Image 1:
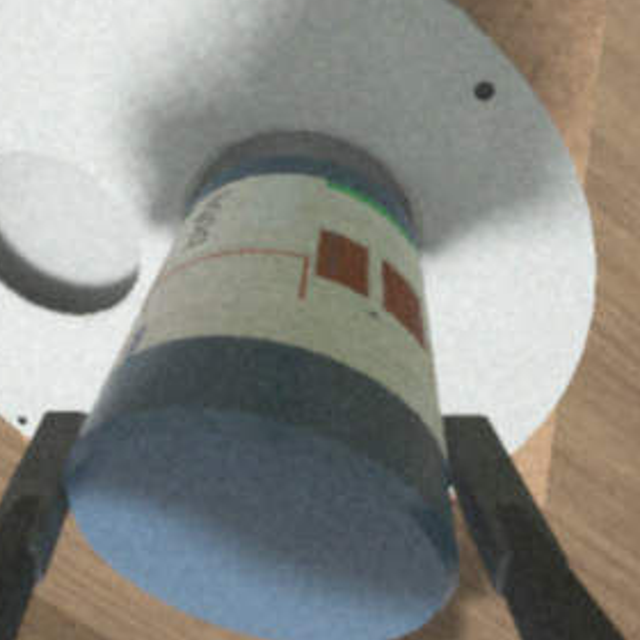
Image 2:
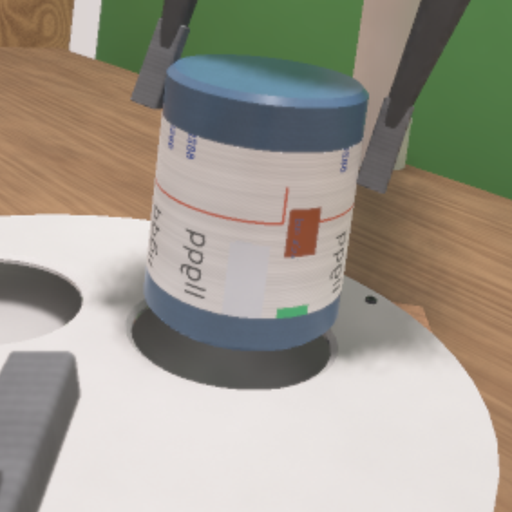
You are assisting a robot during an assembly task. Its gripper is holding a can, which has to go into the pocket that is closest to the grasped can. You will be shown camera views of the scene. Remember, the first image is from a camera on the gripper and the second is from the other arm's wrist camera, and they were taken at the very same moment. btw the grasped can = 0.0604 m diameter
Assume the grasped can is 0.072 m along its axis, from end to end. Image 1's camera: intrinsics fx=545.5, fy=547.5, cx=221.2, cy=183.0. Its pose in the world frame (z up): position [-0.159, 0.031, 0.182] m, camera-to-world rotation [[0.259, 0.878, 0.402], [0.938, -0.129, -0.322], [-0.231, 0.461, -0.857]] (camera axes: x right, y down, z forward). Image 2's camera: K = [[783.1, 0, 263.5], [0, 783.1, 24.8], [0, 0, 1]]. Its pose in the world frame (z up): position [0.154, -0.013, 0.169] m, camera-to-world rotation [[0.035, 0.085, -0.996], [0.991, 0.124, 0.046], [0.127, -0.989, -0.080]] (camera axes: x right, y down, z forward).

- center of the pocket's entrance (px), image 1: (296, 236)
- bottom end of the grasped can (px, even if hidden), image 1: (296, 254)
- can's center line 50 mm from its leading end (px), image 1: (267, 423)
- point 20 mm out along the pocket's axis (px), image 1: (287, 281)
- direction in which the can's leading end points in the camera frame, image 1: [0.22, -0.51, 0.83]
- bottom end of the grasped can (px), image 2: (240, 300)
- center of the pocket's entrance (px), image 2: (232, 330)
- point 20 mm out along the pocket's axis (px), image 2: (240, 268)
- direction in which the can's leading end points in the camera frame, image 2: [-0.12, 0.98, 0.14]
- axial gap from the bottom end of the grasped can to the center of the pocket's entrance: 9.7 mm
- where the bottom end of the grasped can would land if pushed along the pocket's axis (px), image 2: (236, 330)
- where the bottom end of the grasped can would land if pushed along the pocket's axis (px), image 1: (300, 234)
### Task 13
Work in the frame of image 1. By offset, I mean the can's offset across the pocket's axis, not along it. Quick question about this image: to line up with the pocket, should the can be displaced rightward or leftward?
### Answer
It should be displaced leftward.
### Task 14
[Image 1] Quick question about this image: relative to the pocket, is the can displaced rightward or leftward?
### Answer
It's displaced rightward.
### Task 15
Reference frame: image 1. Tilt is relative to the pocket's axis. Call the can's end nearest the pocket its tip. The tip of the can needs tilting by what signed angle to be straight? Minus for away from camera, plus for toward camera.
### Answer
-3°
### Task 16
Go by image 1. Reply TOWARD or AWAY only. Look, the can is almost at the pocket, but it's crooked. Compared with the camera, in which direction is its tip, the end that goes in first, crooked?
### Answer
TOWARD
